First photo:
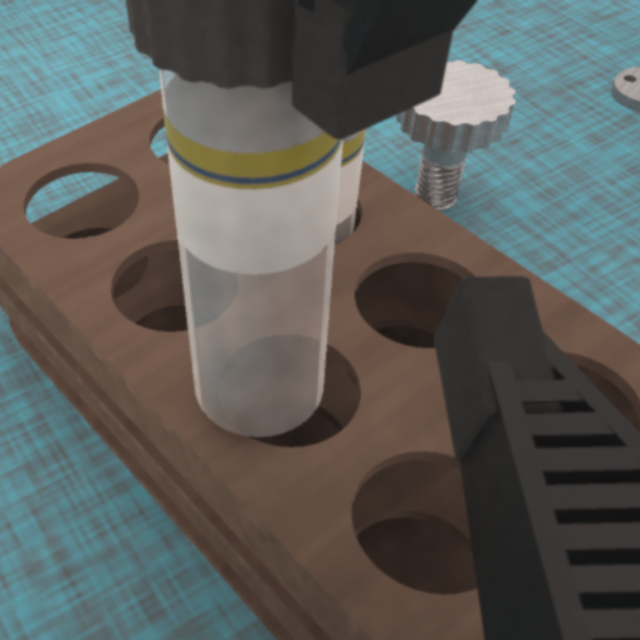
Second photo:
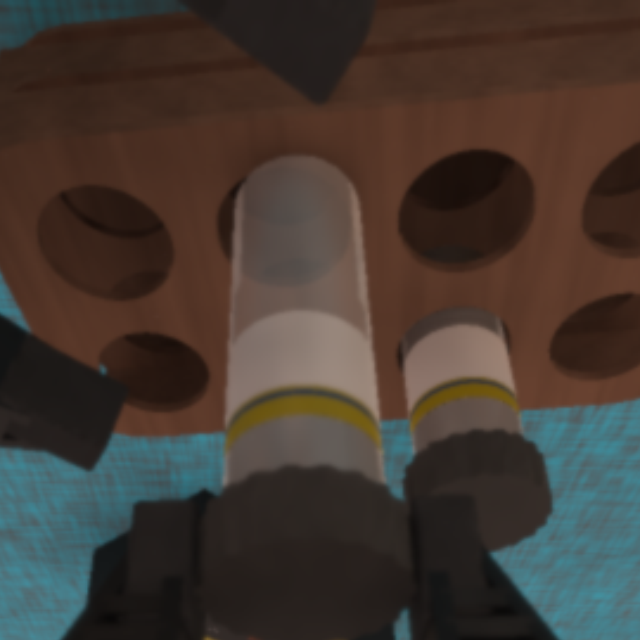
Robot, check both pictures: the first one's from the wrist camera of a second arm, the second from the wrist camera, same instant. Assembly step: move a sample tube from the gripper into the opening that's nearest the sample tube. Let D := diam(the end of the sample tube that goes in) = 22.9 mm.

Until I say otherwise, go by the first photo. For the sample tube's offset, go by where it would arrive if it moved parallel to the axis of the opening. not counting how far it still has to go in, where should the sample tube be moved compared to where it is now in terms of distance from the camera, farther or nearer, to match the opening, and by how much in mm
farther, 0.9 mm
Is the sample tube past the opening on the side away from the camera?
No
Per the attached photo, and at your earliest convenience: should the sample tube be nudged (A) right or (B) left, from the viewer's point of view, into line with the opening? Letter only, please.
A
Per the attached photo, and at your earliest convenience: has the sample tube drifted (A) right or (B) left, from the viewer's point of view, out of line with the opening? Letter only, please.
B
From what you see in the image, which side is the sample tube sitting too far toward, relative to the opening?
The left
